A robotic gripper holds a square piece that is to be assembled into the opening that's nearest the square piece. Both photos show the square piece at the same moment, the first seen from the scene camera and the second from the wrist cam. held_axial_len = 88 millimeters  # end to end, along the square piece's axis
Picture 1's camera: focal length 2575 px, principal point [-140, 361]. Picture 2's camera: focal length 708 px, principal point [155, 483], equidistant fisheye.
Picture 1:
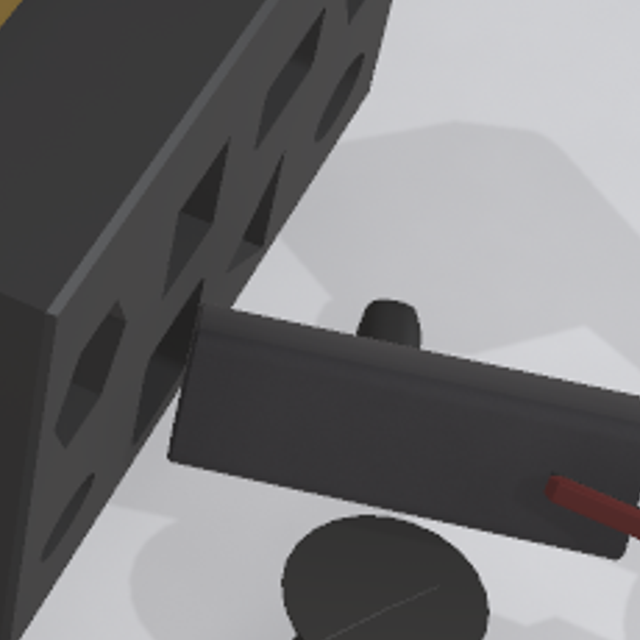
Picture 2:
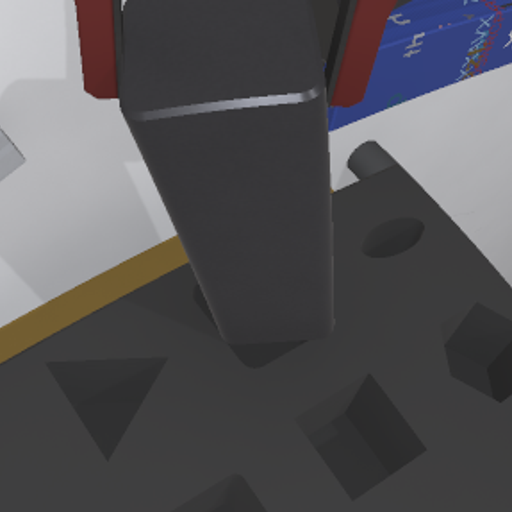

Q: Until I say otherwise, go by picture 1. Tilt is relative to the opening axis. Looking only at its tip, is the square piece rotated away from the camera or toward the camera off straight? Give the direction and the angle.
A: Toward the camera, 11°
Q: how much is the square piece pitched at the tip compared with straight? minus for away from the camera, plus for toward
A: +11°
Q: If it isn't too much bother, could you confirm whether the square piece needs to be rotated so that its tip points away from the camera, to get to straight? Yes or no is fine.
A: Yes
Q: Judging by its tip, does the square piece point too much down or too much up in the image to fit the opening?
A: down
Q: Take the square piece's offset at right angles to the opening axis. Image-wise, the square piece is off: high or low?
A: Low
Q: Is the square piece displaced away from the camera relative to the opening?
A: No
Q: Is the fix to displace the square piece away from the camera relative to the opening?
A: Yes
